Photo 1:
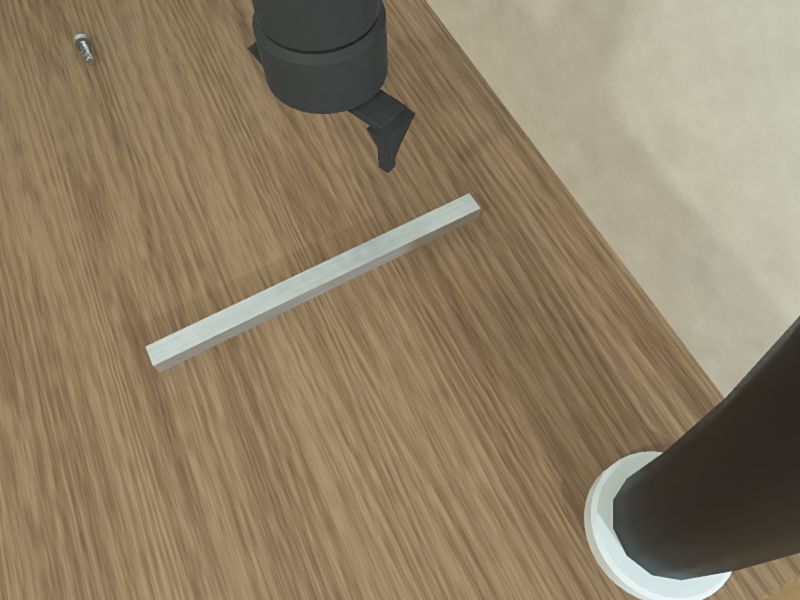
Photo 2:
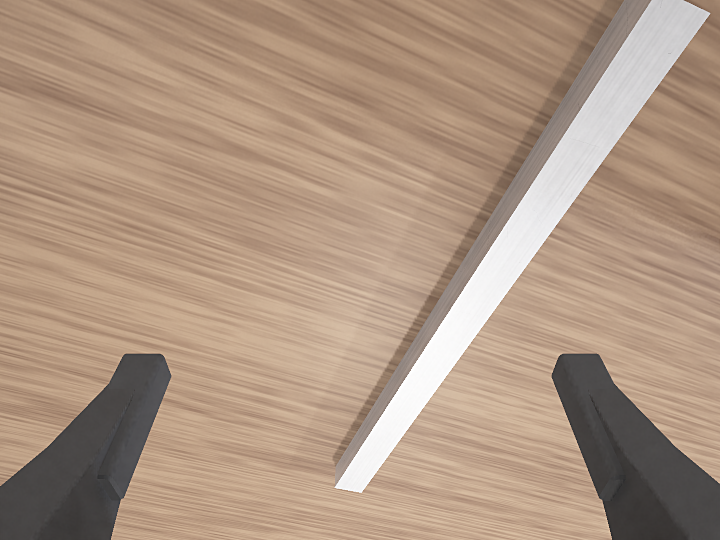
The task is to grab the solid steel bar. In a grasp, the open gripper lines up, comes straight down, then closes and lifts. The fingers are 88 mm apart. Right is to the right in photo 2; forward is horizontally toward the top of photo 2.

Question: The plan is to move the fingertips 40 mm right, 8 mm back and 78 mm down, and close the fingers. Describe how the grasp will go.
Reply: It swings in the fingers, since they grip too far from its center of mass.

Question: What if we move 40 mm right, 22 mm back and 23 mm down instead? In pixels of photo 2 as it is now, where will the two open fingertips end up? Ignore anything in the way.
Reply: (346, 353) and (645, 353)

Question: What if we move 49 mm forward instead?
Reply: (96, 171) and (627, 170)

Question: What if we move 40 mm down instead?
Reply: (211, 260) and (511, 260)

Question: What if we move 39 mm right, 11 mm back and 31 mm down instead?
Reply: (343, 310) and (643, 310)

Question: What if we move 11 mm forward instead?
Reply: (156, 332) and (566, 332)

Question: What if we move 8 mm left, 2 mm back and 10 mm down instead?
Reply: (148, 338) and (505, 338)

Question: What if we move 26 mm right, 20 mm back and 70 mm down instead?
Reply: (313, 255) and (551, 254)
